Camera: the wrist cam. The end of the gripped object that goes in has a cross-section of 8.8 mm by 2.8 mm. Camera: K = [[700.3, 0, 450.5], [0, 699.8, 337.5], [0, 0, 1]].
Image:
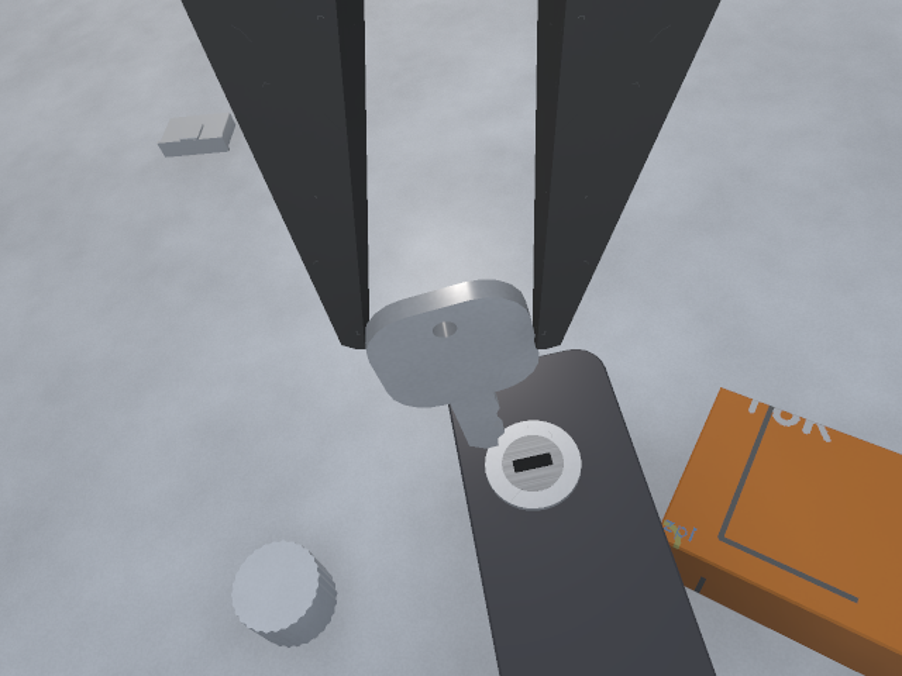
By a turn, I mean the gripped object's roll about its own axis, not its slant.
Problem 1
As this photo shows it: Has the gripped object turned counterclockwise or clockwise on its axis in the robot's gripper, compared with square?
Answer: counterclockwise
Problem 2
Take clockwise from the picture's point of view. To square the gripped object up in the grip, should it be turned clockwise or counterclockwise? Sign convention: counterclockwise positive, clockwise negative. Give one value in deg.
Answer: -9
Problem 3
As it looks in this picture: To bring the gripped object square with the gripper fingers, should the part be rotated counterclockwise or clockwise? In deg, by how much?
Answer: clockwise, 9°
